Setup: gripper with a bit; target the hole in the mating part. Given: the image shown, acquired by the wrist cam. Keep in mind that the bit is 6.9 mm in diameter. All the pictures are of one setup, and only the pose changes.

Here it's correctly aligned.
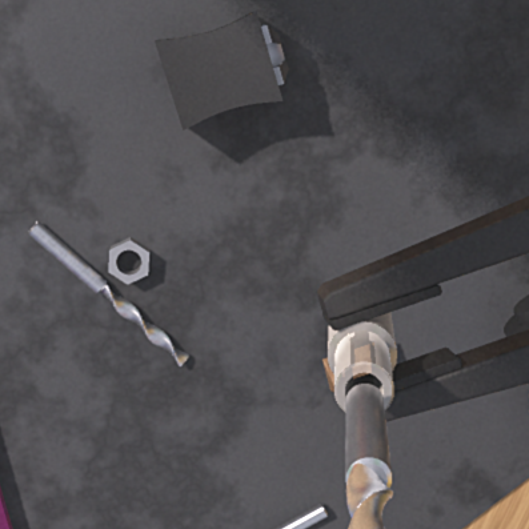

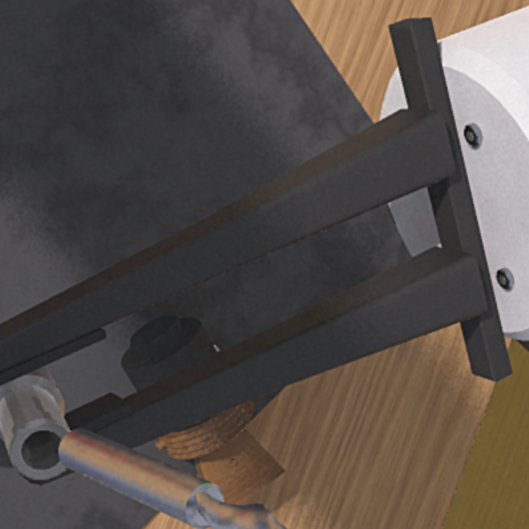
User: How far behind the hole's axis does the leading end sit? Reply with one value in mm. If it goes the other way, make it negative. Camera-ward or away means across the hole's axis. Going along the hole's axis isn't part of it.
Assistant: -0.4
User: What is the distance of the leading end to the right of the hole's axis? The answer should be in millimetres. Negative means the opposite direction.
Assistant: 4.9
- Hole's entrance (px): (42, 450)

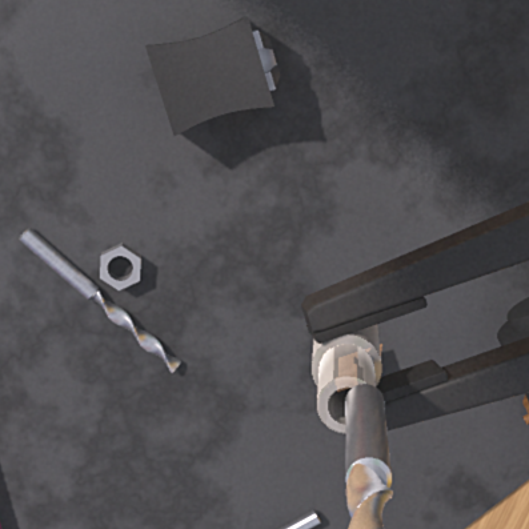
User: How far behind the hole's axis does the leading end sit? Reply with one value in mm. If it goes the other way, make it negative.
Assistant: -1.8
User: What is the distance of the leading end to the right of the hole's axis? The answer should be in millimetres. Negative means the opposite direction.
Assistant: 3.2
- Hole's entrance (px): (347, 405)

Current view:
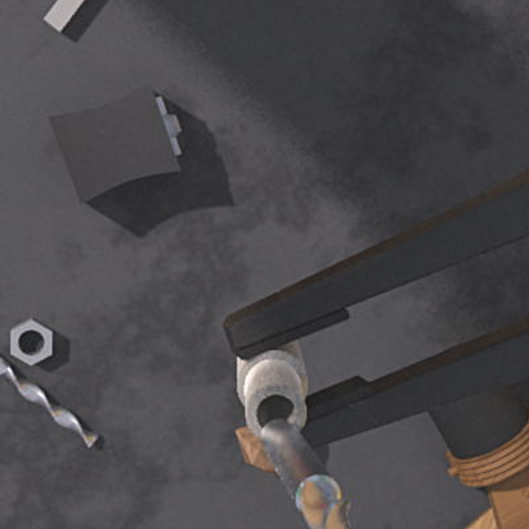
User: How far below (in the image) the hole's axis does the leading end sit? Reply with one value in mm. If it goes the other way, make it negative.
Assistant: 4.0
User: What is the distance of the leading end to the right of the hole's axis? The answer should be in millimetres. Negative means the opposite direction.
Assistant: 0.4
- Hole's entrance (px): (276, 414)

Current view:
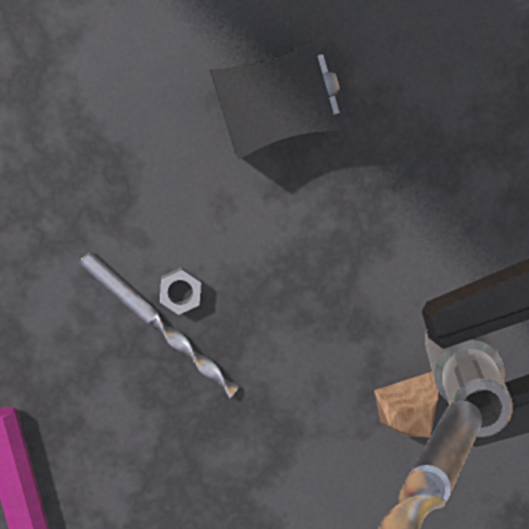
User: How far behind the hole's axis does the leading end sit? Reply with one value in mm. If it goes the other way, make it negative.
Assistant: 0.2
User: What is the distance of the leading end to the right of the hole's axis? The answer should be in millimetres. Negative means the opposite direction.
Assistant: -3.8
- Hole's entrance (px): (482, 408)

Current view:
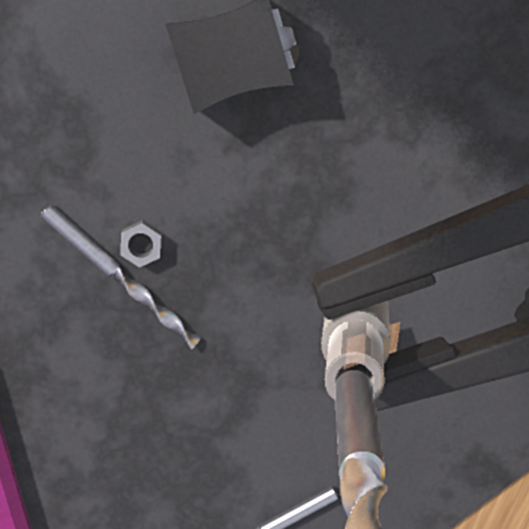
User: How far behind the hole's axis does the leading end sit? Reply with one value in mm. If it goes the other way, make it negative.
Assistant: -1.4
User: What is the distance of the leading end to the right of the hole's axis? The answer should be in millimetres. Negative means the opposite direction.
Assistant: -0.1
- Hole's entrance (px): (354, 381)

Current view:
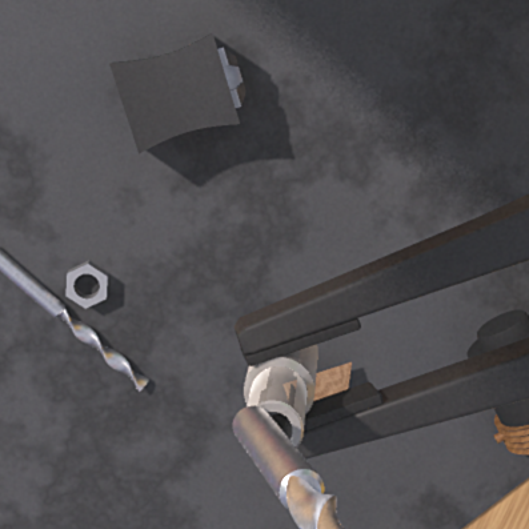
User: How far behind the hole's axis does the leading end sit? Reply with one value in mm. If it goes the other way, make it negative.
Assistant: -0.8
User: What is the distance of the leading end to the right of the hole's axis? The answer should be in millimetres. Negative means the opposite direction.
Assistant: -4.0
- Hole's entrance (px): (272, 430)

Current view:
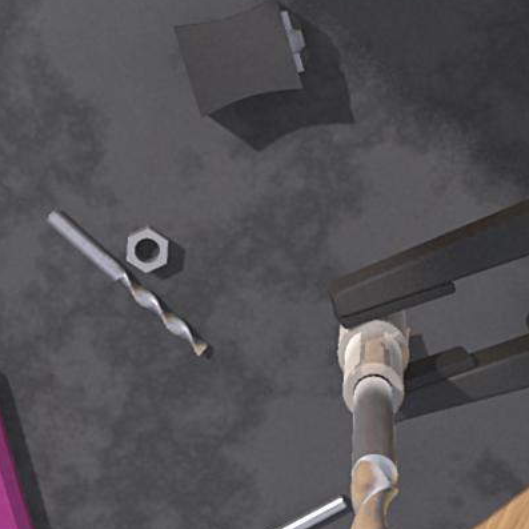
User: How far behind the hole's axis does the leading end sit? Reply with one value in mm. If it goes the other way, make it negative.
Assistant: 0.0
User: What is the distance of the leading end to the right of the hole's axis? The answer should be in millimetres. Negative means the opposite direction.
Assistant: 0.0
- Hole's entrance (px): (373, 392)
